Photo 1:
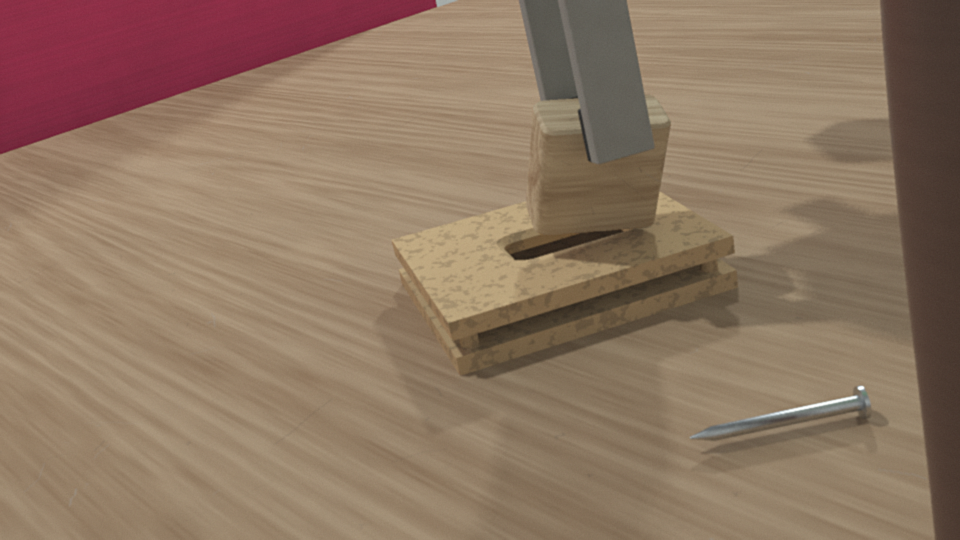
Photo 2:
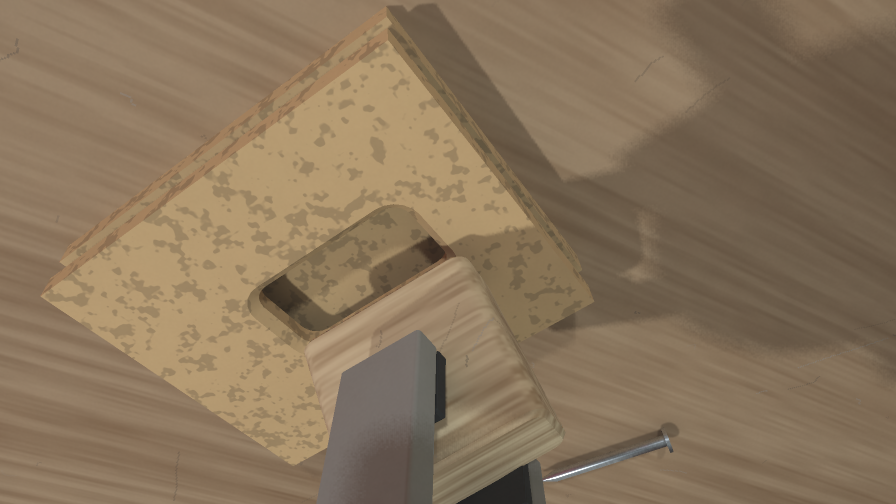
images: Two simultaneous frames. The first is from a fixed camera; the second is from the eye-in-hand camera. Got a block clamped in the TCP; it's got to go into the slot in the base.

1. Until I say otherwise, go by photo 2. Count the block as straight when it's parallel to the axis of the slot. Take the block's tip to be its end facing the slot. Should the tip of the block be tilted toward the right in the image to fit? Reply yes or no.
yes

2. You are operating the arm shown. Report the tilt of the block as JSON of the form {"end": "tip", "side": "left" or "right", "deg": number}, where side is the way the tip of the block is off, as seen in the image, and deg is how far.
{"end": "tip", "side": "left", "deg": 17}

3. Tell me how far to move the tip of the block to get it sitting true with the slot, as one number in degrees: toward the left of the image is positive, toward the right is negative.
-17°

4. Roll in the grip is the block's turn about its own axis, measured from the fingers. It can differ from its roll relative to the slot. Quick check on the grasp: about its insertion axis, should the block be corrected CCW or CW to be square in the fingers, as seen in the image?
CCW

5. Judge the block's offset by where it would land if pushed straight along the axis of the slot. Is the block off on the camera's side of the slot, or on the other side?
the other side

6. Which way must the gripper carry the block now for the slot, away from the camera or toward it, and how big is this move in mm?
Toward the camera, 2.6 mm.

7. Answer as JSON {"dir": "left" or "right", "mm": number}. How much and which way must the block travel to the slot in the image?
{"dir": "left", "mm": 8.7}

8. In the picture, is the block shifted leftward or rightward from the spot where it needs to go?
It's shifted rightward.

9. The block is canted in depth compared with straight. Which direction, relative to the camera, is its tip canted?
Toward the camera

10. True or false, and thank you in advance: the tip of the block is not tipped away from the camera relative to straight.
True

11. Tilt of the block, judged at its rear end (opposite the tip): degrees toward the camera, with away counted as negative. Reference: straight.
-11°

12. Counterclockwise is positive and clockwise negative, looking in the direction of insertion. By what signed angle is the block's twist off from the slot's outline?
-9°

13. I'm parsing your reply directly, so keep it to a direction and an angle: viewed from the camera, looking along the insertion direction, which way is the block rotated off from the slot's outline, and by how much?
clockwise 9°
